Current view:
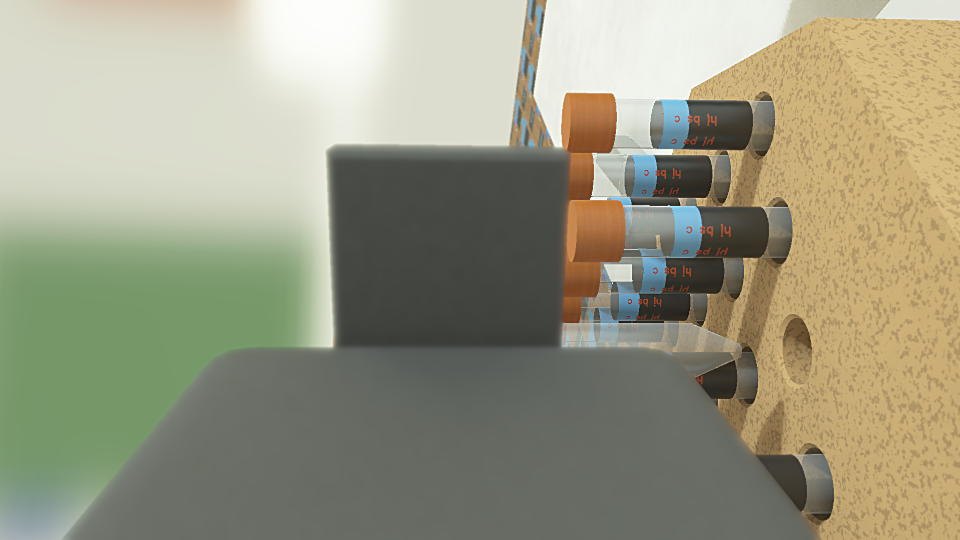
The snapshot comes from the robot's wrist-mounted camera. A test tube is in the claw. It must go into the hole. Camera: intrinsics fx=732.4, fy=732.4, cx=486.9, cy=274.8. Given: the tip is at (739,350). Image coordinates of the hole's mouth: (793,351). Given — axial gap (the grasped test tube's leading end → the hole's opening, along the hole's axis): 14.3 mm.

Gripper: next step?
Shift the test tube 1.8 mm away from the viewer. Then push it straight in.
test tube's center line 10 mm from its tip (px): (698,350)
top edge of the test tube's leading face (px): (739,343)
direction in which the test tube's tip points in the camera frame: [1.00, 0.00, 0.06]
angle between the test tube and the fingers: 90 degrees
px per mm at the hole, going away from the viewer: 1.9
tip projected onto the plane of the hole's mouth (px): (797,350)
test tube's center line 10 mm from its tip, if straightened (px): (698,350)
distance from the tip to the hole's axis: 1.8 mm
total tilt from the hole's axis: 0 degrees
